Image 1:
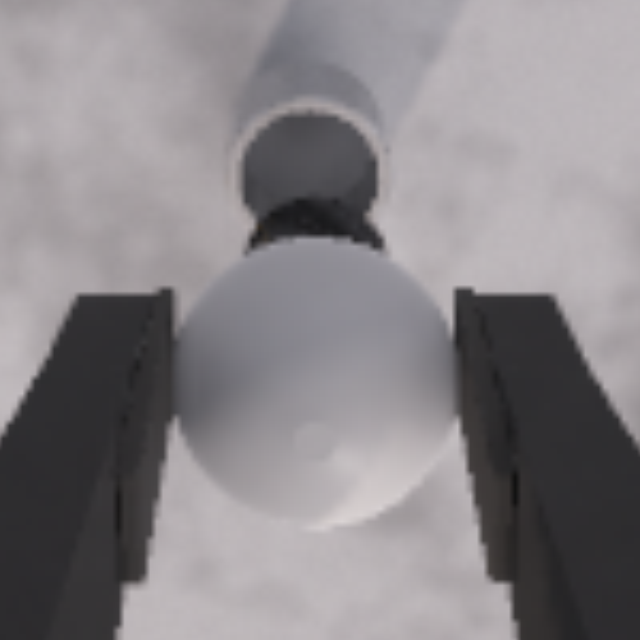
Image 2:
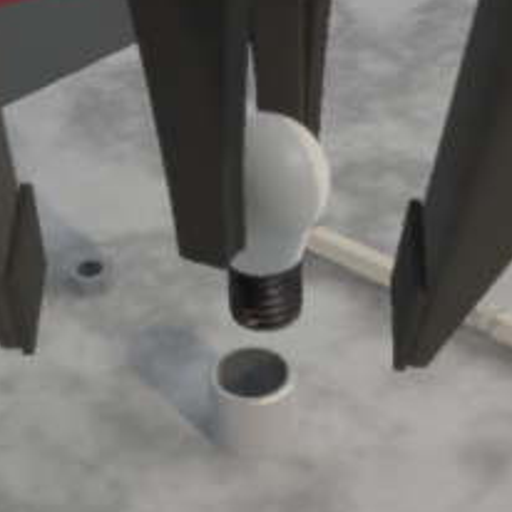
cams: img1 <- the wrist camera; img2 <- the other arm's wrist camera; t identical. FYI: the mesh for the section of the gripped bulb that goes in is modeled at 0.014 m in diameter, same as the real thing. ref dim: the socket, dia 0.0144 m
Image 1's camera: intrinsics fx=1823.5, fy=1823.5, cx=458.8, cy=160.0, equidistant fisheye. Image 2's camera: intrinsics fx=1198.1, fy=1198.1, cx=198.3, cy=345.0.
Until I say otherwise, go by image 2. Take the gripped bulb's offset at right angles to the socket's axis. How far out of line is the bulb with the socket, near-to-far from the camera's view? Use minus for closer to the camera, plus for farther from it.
-1.2 mm
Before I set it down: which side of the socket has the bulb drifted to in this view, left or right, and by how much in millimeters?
Right, 3.1 millimeters
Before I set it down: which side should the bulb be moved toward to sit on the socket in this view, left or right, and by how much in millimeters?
Left, 3.1 millimeters
